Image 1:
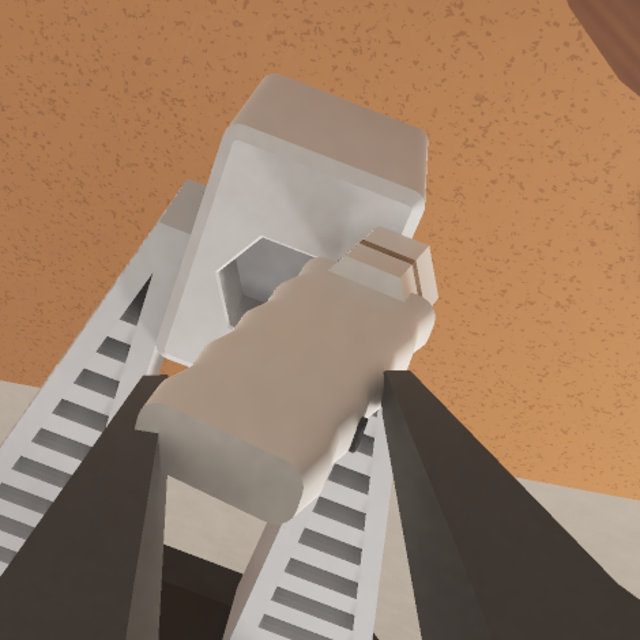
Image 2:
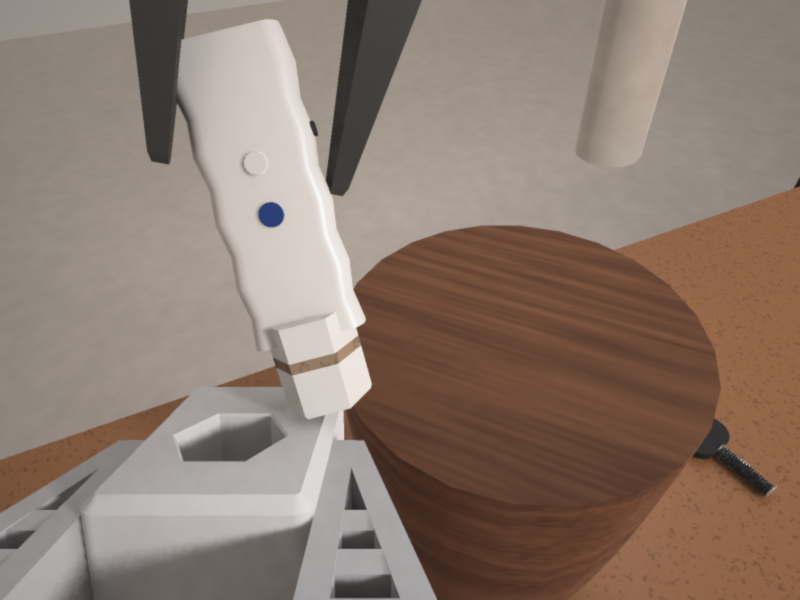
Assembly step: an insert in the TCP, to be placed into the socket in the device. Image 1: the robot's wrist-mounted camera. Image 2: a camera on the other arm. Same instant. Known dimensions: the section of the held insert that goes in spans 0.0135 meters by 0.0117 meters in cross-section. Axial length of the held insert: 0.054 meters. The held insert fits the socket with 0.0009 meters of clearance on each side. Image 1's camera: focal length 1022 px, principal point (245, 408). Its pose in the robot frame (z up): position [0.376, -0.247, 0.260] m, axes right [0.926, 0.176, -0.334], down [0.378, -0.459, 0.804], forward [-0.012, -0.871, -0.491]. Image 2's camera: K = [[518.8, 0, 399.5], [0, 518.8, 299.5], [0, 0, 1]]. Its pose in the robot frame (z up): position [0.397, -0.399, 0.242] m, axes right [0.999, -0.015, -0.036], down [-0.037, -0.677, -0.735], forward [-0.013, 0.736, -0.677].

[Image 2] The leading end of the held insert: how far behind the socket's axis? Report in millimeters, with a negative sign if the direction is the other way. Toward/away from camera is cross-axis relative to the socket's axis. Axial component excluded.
+5.6
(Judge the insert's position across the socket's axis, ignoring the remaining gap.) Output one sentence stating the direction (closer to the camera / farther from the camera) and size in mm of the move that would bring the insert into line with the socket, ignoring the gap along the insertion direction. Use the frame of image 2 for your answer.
Move it 5.6 mm closer to the camera.
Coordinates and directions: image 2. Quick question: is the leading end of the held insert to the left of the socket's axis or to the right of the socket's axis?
Right
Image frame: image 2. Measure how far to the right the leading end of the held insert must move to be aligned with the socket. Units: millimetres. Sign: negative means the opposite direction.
-14.8
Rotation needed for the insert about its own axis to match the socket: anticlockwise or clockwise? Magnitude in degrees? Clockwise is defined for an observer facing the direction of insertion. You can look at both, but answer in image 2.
Clockwise, 4.2 degrees
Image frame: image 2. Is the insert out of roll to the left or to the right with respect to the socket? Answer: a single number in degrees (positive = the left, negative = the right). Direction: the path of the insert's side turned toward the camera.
-4.2
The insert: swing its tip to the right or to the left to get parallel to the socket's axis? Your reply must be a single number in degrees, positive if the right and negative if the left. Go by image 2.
-13.7
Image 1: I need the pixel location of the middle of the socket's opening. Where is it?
(272, 293)
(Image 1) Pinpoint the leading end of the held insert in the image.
(390, 276)
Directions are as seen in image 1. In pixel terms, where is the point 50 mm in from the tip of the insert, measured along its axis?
(232, 445)
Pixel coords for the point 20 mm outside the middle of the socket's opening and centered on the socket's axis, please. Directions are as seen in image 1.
(248, 360)
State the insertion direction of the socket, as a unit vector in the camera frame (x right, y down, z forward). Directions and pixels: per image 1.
[0.17, -0.48, 0.86]
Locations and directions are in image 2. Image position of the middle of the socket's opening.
(230, 435)
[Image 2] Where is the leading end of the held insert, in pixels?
(331, 398)
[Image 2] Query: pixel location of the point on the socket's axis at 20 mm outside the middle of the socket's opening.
(219, 297)
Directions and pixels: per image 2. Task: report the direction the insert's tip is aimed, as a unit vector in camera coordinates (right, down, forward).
[0.24, 0.94, 0.23]
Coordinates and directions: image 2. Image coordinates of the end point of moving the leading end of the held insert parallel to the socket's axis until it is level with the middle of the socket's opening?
(331, 408)
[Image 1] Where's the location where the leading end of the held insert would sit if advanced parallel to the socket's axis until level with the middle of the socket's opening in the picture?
(390, 271)
